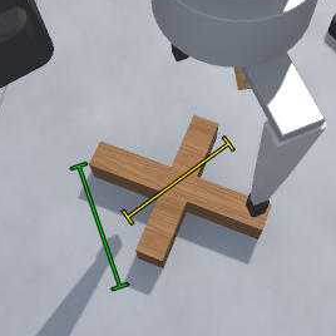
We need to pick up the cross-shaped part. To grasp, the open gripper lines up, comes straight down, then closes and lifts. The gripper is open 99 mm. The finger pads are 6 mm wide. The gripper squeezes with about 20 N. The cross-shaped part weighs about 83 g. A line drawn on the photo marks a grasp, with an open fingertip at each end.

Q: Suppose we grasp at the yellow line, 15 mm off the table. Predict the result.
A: It's held firmly, and lifts cleanly.
